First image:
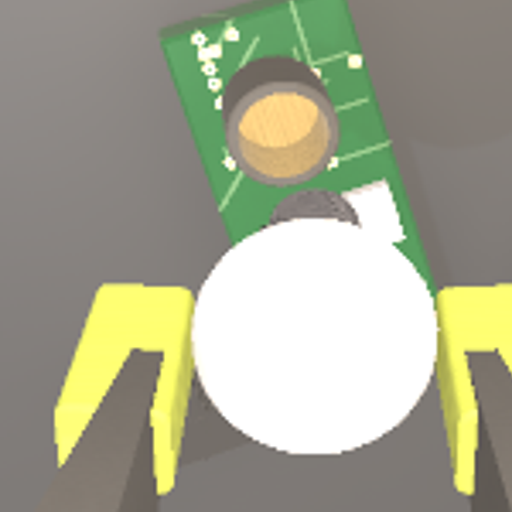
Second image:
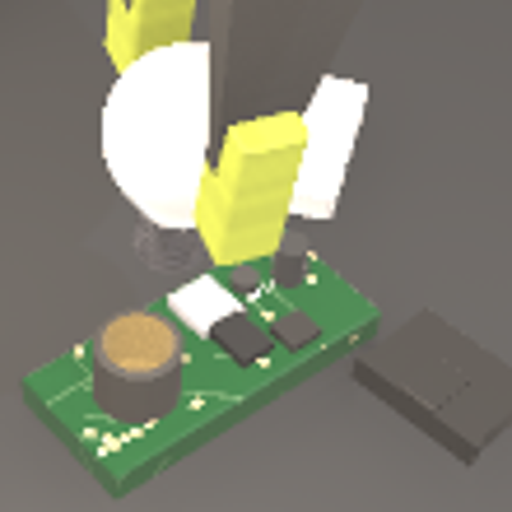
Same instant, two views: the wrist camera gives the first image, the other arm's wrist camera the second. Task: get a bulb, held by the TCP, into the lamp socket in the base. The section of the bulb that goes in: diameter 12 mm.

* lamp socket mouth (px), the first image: (283, 135)
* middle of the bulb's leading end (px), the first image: (314, 228)
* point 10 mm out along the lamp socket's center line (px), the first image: (291, 161)
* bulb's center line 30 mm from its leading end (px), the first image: (314, 350)
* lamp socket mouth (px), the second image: (138, 342)
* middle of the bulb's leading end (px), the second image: (168, 246)
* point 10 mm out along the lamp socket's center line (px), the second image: (140, 303)
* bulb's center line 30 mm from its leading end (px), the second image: (190, 119)
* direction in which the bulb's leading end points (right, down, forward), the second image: [-0.08, 0.49, 0.87]
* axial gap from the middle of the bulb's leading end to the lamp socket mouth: 20.0 mm
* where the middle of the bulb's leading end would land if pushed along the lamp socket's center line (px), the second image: (163, 326)
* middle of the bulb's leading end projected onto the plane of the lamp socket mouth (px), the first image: (297, 170)
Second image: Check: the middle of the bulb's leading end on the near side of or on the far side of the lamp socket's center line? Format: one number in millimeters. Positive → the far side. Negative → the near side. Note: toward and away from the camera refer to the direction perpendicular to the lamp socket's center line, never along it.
3.9
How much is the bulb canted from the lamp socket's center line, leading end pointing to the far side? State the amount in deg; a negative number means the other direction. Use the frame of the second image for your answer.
6.1
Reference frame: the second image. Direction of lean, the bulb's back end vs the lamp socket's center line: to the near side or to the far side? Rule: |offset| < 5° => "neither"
near side
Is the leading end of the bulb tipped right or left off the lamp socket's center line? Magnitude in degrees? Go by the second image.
left, 3.8°
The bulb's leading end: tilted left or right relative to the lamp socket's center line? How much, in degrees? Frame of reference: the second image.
left, 3.8°
